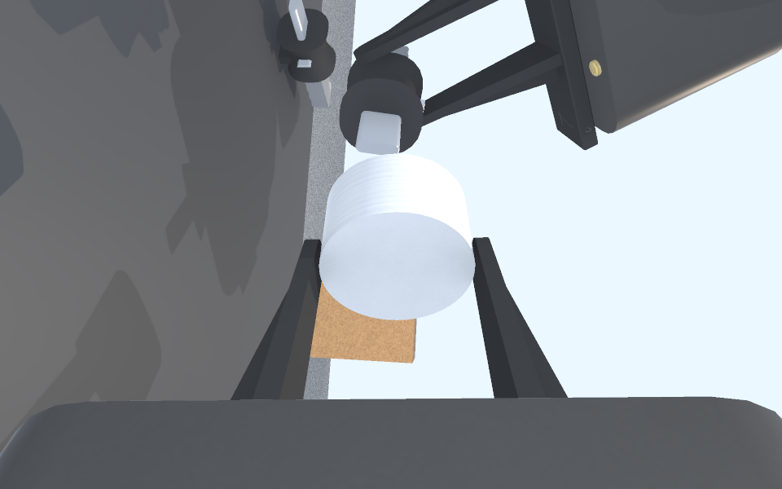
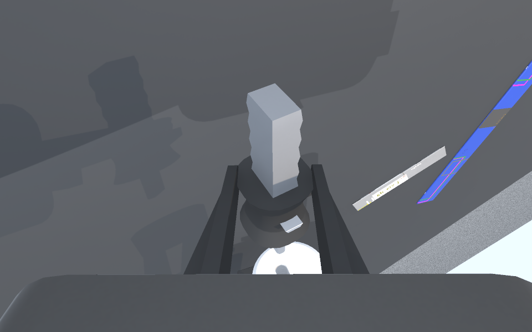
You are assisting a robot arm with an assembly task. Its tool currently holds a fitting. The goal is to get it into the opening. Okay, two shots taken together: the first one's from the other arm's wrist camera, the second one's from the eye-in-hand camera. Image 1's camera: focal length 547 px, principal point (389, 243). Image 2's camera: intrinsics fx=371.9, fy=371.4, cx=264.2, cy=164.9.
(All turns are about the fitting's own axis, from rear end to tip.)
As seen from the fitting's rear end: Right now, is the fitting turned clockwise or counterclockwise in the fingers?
counterclockwise

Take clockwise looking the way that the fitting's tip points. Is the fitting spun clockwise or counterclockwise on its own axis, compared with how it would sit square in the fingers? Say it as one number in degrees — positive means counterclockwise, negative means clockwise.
30

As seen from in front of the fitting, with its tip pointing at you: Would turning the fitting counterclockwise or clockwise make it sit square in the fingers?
counterclockwise

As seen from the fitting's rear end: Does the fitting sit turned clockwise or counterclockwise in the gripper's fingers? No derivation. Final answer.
counterclockwise
